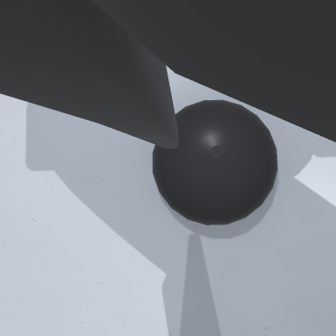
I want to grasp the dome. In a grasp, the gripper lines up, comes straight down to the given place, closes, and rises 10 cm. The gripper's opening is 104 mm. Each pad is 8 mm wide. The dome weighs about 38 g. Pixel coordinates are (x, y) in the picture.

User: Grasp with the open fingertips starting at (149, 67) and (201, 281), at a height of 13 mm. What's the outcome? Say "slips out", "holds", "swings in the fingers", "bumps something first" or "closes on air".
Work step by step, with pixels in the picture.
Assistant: Way in: clear.
The fingers overlap it by 14 mm from their tips.
They meet a corner or a slope.
That's too steep for friction to hold.
Answer: slips out
